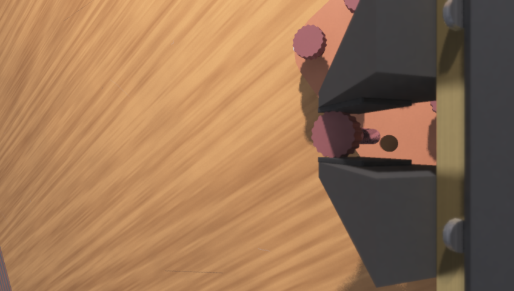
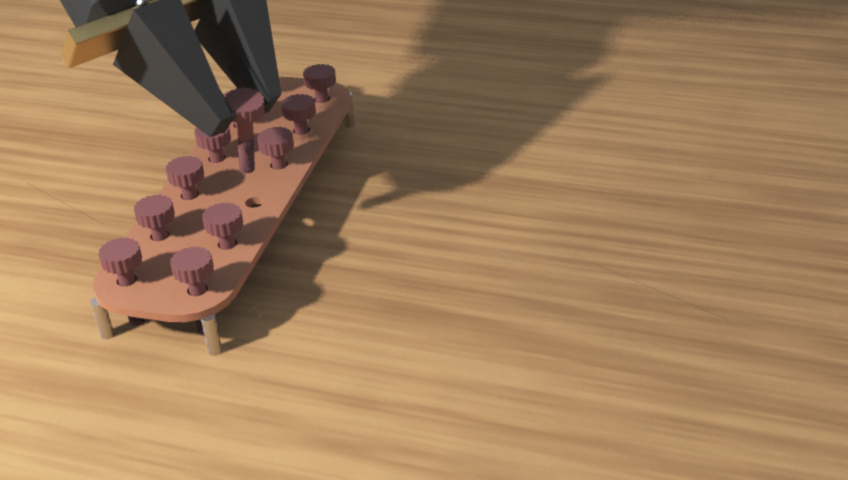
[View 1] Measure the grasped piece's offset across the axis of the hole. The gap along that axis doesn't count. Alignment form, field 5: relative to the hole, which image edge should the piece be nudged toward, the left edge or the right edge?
Right edge
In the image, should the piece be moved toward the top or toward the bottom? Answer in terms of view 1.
Bottom
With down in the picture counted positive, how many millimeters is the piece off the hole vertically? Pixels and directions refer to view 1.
-3 mm
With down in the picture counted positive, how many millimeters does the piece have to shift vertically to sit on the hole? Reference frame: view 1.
3 mm
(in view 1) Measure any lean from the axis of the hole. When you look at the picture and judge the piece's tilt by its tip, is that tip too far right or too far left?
The tip is too far right.
